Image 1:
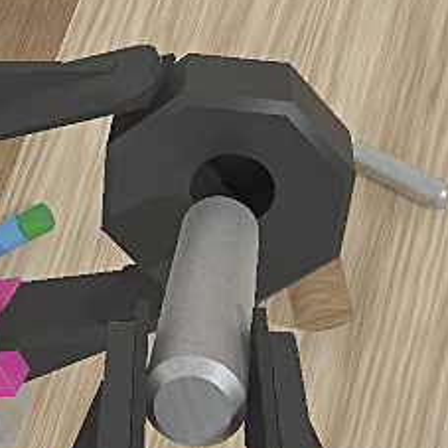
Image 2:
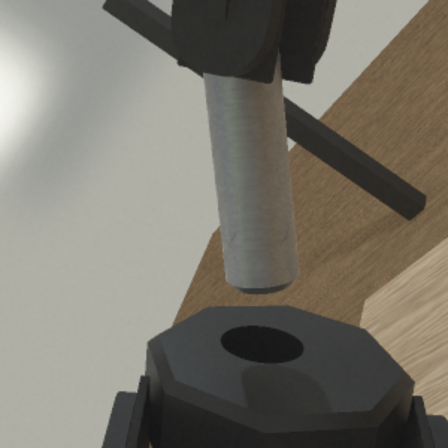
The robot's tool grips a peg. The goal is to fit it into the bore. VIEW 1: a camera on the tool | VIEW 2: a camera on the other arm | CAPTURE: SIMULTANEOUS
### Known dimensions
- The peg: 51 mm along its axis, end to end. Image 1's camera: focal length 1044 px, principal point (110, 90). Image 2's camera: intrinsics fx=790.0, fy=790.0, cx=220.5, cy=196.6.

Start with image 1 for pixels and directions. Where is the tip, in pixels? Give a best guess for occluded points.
(220, 227)
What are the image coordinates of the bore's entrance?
(232, 190)
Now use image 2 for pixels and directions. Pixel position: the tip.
(263, 285)
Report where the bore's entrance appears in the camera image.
(262, 343)
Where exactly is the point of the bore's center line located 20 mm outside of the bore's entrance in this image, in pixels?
(274, 236)
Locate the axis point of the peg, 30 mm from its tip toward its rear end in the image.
(246, 111)
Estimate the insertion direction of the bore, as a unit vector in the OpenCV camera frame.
[-0.09, 0.96, 0.26]
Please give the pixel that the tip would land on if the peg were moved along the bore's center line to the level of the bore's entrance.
(256, 346)
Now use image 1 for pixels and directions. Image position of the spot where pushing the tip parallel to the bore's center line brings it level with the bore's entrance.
(222, 188)
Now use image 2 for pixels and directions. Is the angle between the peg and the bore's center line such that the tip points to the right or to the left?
right
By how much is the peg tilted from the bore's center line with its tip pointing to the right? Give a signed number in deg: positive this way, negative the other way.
11
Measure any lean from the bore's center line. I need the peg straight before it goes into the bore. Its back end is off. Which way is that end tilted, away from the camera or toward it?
Away from the camera.
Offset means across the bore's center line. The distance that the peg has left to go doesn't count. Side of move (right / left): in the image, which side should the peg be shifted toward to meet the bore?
Right
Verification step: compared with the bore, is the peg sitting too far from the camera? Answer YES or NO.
NO
